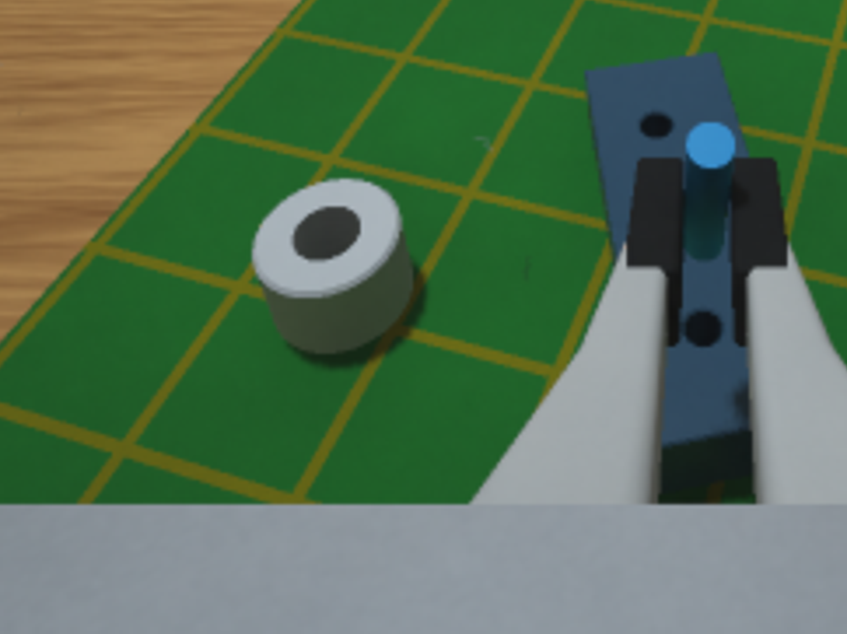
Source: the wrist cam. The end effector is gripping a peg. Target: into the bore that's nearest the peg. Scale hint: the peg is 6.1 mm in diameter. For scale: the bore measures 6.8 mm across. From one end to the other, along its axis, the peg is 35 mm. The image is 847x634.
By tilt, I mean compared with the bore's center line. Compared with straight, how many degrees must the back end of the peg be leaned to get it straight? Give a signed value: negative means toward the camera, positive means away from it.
+18.5°
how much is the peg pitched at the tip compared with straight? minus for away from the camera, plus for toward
-18.5°
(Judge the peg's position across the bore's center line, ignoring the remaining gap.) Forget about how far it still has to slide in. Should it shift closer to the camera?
No
